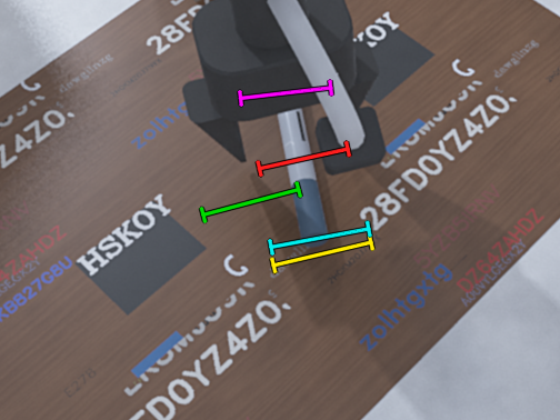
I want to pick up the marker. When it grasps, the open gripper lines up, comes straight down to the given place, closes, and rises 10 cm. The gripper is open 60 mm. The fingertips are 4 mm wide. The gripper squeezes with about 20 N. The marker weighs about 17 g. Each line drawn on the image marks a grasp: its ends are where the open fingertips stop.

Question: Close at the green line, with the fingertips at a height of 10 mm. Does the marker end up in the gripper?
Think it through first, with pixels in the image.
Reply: Open fingertips: [203, 214] and [298, 189]
Way in: a finger hits the marker at [303, 184].
Answer: No.
